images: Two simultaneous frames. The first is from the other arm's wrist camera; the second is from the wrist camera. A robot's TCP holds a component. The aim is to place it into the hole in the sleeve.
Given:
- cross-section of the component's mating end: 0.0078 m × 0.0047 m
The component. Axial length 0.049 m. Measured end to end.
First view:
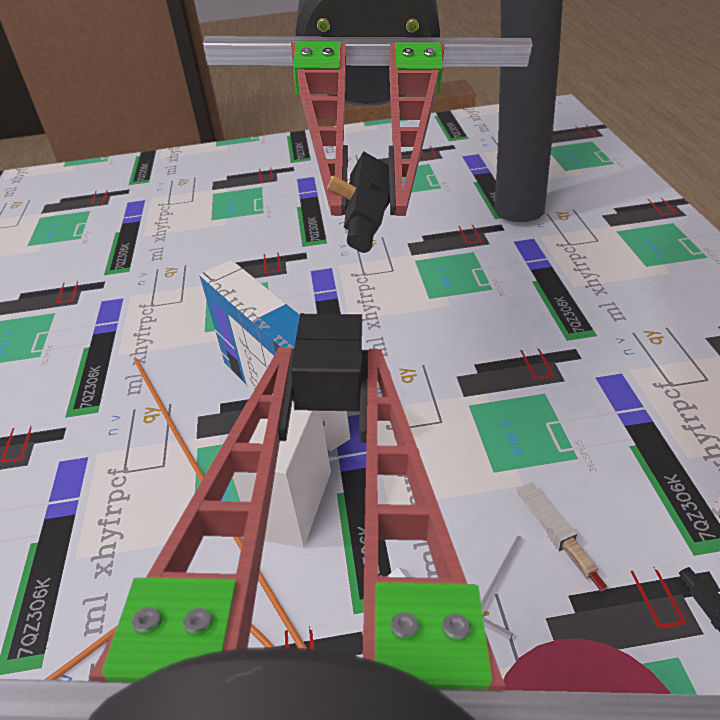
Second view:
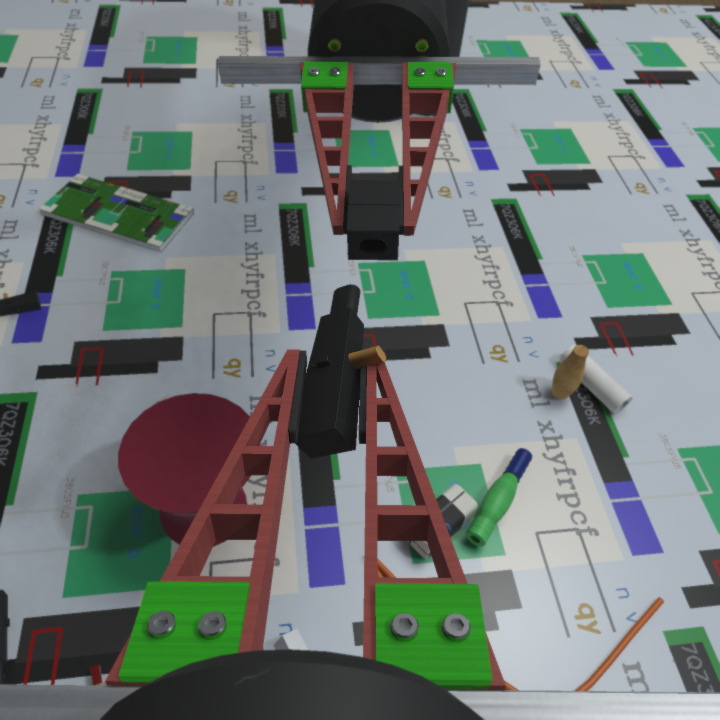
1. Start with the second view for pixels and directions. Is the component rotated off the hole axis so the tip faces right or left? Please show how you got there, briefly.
Tip at x=347, y=291
30 mm back along its center line: x=333, y=378
If it were straight, that would be at x=342, y=383
The difference has a component of 9.0 px left
At about 4.04 px/mm, that's 9.0 / 4.04 = 2.2 mm
Its rear end leans asin(2.2 / 30) = 4° that way, so its tip points right
Answer: right
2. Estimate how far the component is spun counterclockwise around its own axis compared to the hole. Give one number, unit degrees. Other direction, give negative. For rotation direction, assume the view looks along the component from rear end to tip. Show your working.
Across its tip, its midline runs from x=335, y=295 to x=359, y=287
Matched to the hole, that would run from x=333, y=290 to x=361, y=292
So it's rolled about 28° counterclockwise
Answer: +28
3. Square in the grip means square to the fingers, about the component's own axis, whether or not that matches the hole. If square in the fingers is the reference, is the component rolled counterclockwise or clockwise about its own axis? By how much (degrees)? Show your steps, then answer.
Across its tip, its midline runs from x=335, y=295 to x=359, y=287
Square in the fingers, that would run from x=333, y=290 to x=361, y=292
So it's rolled about 28° counterclockwise
Answer: counterclockwise, 28°
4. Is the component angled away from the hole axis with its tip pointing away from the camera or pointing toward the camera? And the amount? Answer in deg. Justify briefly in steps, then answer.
If it were straight, the component would be seen about 49° from end-on
It's seen about 46° from end-on
Its rear end leans 49 - 46 = 3° toward the camera, so its tip points away from the camera
Answer: away, 3°
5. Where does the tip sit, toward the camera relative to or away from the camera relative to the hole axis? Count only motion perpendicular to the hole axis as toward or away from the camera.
toward
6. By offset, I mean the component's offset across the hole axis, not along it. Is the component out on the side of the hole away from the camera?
No
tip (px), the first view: x=359, y=244
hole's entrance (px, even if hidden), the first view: x=331, y=333
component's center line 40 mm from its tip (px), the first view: x=370, y=182
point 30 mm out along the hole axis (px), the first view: x=337, y=276
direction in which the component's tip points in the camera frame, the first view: [-0.09, 0.64, -0.76]
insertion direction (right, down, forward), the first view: [-0.02, 0.60, -0.80]
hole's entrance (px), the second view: x=372, y=246
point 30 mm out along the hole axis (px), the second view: x=370, y=321
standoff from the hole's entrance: 28.7 mm
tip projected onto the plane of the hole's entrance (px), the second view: x=351, y=218
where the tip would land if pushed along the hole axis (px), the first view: x=356, y=296
